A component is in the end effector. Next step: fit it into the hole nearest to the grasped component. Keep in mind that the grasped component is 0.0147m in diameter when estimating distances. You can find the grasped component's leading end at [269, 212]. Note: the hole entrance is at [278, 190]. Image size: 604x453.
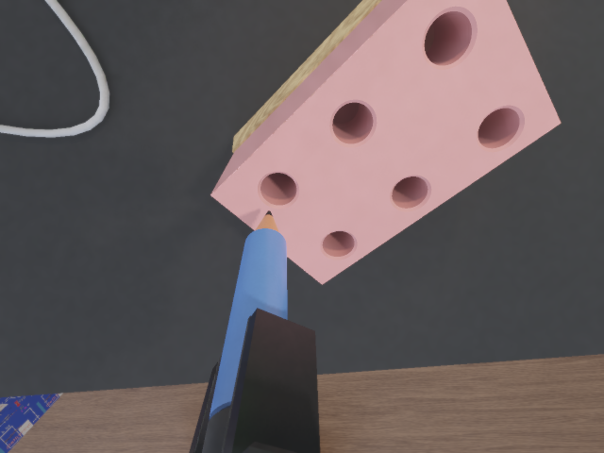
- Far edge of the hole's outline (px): [275, 206]
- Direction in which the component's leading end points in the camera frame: [-0.06, -0.50, 0.86]
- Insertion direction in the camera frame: [-0.02, -0.53, 0.85]
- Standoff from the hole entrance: 10.5 mm
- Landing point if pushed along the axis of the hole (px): [271, 200]

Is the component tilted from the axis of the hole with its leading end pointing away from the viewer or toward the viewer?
Away

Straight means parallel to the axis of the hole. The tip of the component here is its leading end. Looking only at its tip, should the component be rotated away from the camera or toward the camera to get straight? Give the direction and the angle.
Toward the camera, 3°

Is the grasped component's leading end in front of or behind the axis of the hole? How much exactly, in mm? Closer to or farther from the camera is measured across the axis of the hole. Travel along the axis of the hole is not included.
Behind, 5.5 mm

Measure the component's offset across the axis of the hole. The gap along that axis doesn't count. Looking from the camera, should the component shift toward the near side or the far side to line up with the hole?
Near side

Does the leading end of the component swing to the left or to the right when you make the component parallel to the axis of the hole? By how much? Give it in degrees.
Right, 2°

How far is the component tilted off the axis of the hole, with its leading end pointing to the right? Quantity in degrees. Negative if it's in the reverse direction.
-2
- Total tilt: 3°
